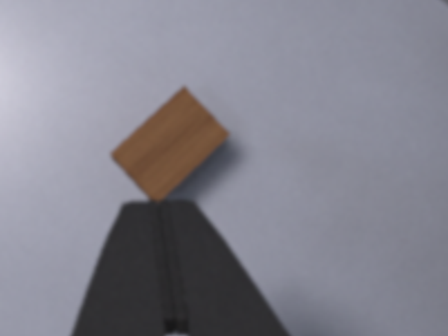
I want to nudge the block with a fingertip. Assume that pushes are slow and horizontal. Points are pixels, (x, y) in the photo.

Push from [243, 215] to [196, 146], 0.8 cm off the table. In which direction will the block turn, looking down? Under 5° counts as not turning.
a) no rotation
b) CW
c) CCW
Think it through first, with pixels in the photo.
In the photo, it goes mostly up.
The center of mass is at [168, 146].
The push's line passes right of the center of mass.
Pushing up, right of the center of mass, turns it counterclockwise.
Answer: c
